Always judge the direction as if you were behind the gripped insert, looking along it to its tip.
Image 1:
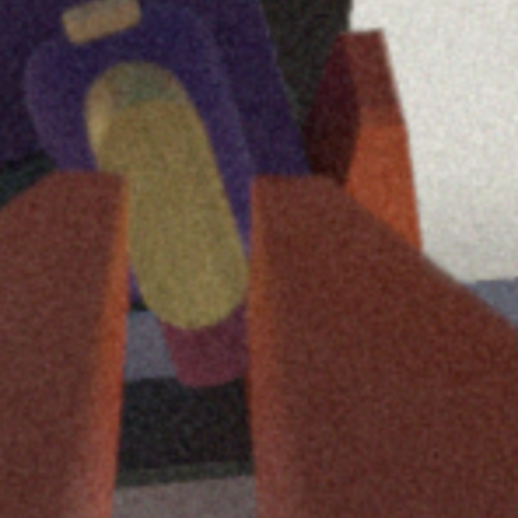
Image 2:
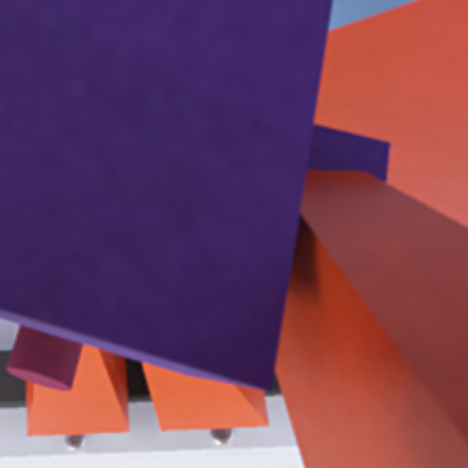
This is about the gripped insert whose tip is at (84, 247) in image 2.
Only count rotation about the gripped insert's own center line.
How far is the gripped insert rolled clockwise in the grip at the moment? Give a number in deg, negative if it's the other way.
15
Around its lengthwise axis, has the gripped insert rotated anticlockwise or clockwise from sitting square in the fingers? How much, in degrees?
clockwise, 15°
